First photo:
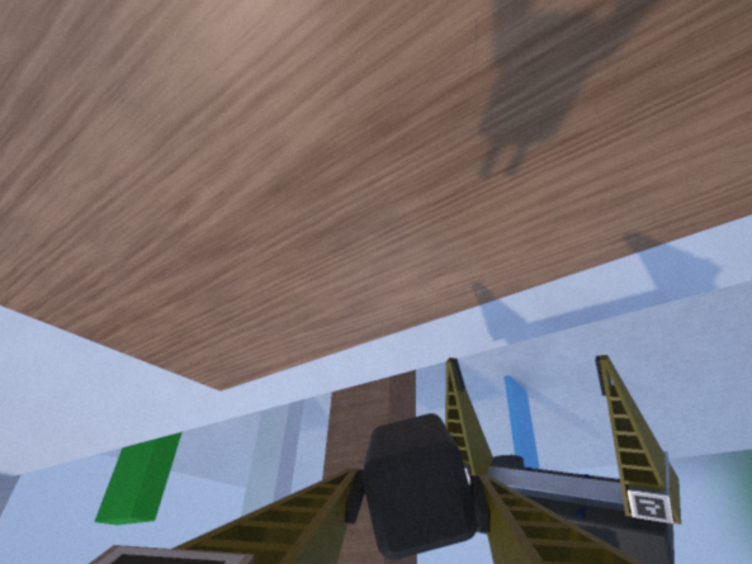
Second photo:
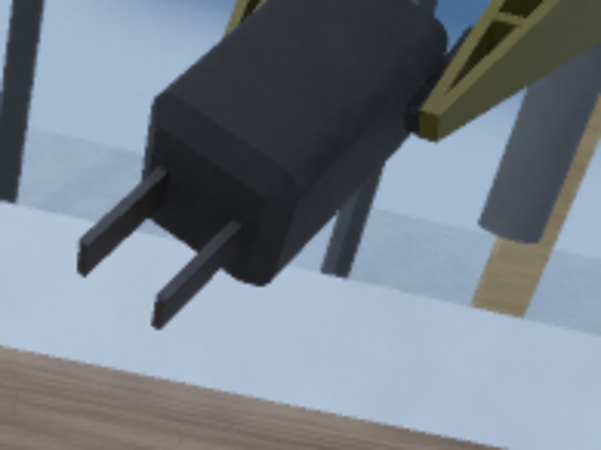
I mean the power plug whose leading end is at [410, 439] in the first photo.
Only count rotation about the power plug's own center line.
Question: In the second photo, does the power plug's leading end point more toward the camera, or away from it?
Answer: toward

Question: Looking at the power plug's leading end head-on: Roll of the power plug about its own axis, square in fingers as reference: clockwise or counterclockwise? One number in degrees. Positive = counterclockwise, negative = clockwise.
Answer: -16

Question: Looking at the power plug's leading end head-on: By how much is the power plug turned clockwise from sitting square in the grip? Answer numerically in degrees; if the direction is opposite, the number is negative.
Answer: +16
